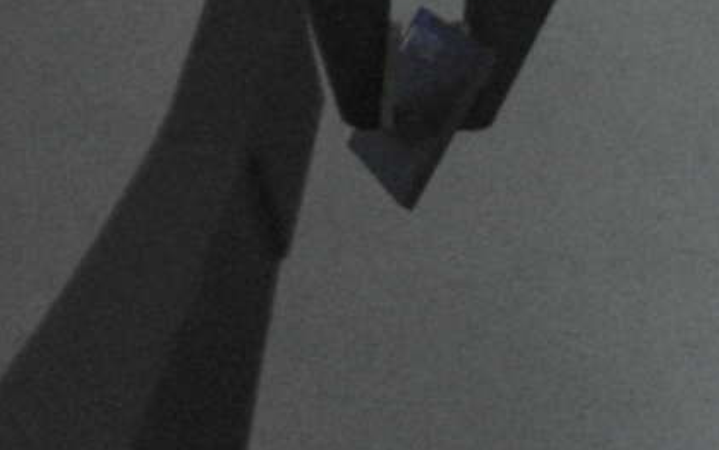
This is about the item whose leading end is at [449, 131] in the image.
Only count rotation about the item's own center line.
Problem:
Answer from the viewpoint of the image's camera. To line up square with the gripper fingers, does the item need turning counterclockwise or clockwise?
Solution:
Counterclockwise
